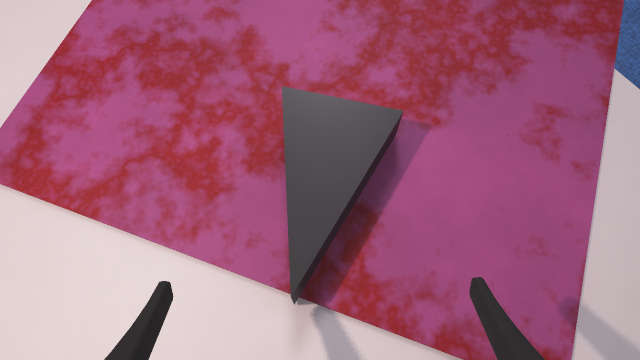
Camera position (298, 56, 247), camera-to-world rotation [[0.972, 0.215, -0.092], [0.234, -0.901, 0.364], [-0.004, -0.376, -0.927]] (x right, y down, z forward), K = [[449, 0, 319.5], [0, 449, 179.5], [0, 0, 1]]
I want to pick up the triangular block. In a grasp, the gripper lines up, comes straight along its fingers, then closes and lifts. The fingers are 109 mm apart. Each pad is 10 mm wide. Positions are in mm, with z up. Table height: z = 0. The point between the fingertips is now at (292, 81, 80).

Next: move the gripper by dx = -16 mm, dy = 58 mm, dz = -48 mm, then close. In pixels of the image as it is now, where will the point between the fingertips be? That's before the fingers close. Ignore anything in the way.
(317, 183)

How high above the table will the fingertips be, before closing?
32 mm

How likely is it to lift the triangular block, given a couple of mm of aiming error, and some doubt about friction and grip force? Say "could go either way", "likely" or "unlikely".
unlikely

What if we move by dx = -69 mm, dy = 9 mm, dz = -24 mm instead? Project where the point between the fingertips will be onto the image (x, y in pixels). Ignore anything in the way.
(171, 237)

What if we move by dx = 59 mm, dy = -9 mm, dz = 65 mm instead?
(583, 348)
